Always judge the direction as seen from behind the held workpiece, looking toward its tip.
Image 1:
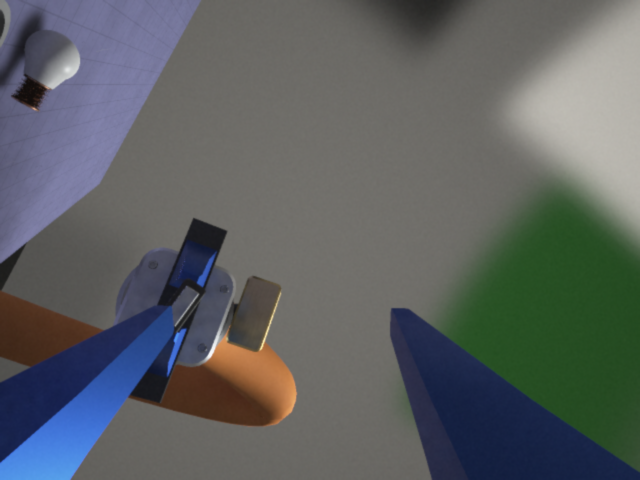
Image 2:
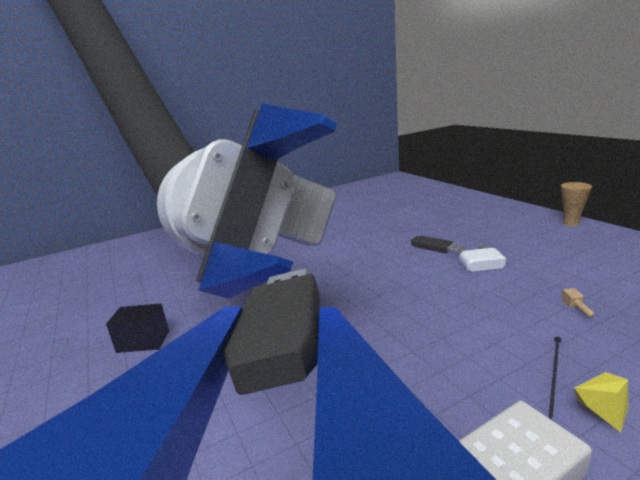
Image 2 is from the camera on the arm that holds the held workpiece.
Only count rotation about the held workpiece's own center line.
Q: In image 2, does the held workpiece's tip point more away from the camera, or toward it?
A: Away
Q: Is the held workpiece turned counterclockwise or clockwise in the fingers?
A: Counterclockwise
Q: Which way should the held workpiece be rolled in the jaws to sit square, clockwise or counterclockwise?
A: Clockwise
